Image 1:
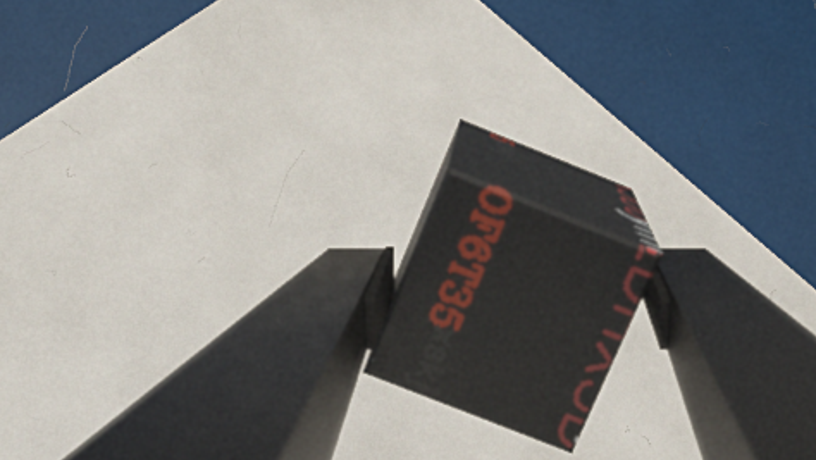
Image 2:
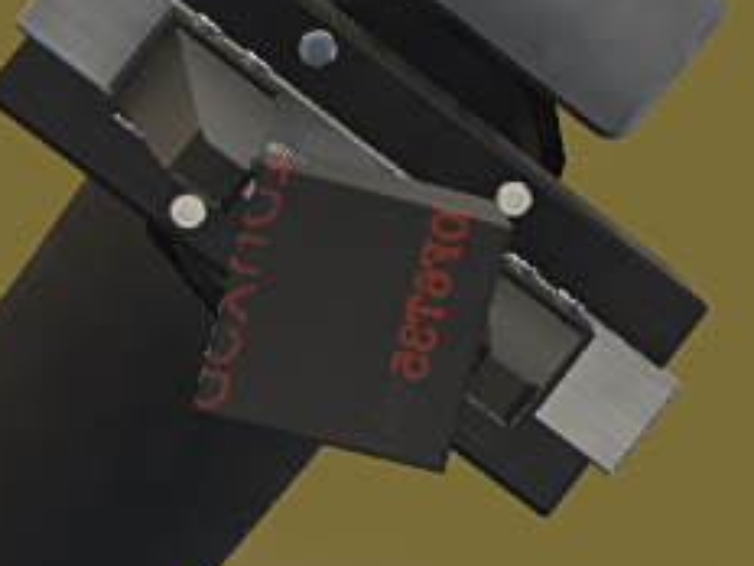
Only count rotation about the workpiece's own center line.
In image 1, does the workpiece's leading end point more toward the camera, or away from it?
Away
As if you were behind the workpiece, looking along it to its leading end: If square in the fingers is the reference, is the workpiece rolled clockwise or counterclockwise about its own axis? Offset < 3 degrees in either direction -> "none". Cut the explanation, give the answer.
Clockwise
